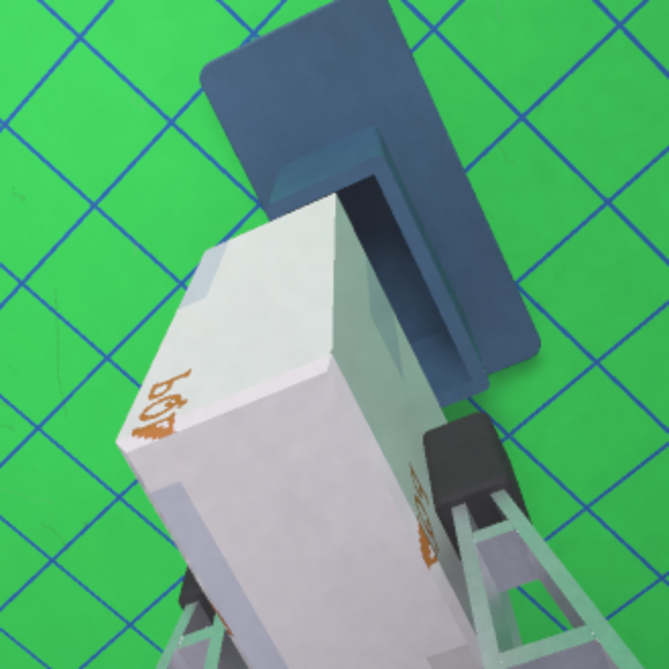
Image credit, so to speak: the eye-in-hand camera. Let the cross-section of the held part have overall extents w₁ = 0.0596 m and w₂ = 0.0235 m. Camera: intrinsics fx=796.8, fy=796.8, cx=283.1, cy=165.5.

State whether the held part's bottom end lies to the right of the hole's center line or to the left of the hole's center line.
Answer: left
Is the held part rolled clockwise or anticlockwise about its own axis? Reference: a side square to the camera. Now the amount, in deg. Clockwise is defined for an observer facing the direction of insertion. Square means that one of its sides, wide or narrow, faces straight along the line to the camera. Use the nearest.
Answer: anticlockwise, 24 deg
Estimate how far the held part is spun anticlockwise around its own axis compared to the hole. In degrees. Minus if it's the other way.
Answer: 0
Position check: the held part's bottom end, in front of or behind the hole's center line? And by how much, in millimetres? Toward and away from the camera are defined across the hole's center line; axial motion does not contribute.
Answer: in front, 15 mm
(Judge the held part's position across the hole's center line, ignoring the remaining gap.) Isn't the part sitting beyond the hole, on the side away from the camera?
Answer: No
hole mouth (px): (379,299)
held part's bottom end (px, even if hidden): (347,372)
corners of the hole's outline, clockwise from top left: (283,214), (374,173), (472,381), (384,415)
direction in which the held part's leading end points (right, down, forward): [0.07, -0.25, 0.97]
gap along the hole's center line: 67 mm
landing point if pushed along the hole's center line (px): (346,244)
